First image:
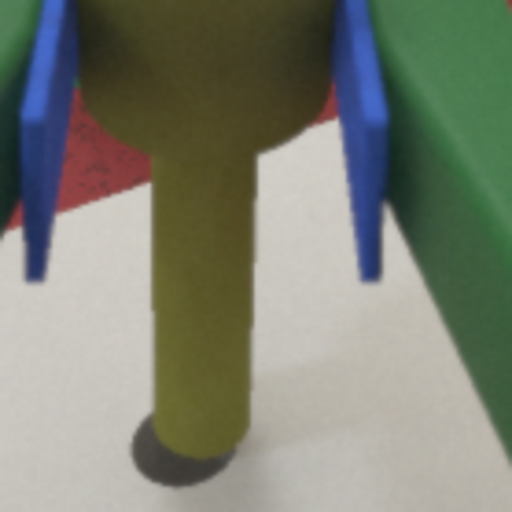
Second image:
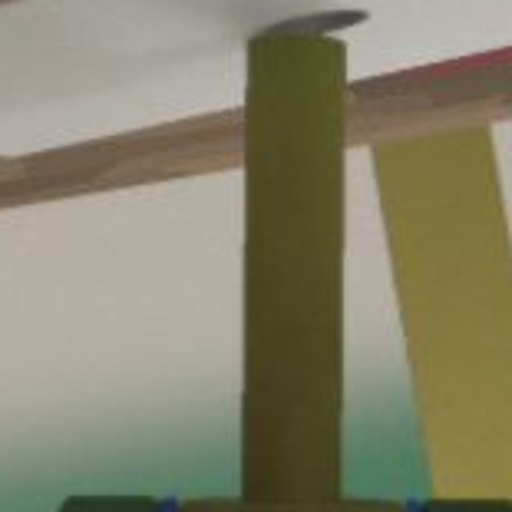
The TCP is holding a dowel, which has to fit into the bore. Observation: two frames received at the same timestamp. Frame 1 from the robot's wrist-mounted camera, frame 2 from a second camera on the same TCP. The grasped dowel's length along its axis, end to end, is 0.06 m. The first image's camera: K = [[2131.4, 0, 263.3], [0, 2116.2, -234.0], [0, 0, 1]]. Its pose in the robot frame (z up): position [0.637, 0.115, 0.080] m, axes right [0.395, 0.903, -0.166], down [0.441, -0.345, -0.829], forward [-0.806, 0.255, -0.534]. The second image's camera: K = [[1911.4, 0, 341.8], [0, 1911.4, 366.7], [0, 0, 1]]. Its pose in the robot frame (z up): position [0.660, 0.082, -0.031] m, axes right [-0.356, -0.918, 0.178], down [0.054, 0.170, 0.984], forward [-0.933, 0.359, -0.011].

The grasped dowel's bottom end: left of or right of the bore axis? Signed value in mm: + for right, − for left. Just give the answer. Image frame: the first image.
1.7
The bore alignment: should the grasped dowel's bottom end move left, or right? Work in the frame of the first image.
left
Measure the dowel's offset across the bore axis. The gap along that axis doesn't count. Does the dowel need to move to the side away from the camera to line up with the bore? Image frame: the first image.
No
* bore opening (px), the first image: (185, 441)
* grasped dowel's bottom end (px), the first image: (201, 419)
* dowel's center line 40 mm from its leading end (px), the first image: (205, 48)
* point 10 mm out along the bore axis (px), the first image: (162, 359)
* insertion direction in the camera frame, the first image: [0.17, 0.83, 0.53]
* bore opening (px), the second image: (312, 25)
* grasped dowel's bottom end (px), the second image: (296, 42)
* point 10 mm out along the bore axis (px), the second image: (334, 148)
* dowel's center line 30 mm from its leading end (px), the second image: (292, 416)
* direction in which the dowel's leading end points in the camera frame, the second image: [0.01, -1.00, 0.01]
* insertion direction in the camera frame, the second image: [-0.18, -0.98, 0.01]
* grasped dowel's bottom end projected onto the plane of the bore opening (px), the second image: (294, 31)
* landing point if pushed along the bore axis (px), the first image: (203, 426)
